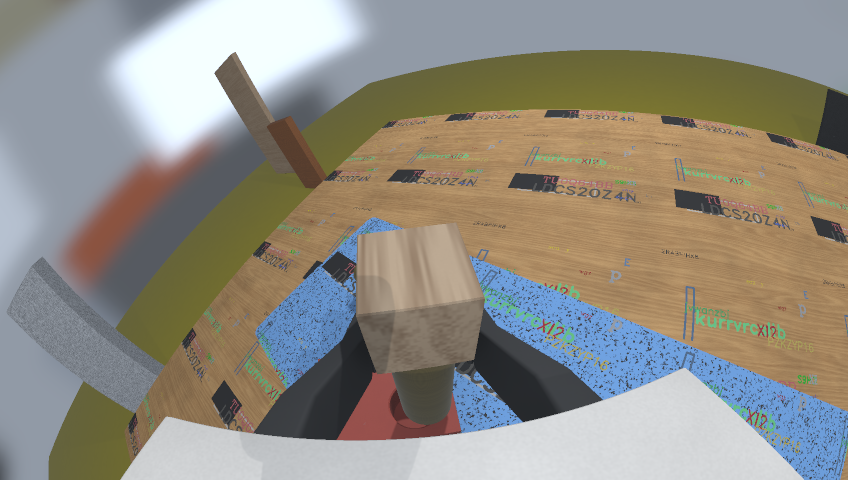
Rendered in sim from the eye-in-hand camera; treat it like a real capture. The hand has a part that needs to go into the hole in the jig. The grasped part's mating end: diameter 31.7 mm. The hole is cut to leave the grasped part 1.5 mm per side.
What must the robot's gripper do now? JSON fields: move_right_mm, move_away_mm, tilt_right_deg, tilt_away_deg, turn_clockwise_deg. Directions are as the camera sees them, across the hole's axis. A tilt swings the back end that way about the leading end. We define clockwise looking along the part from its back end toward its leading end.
{"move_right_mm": -7.8, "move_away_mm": 3.3, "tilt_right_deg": 0, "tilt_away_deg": 0, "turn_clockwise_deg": 0}
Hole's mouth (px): [414, 404]
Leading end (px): [426, 402]
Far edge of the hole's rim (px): [411, 381]
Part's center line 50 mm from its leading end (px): [423, 369]
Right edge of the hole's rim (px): [440, 400]
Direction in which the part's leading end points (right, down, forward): [0.04, 0.77, 0.64]
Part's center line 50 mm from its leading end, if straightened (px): [423, 369]
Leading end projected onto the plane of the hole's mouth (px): [427, 406]
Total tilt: 0.0°
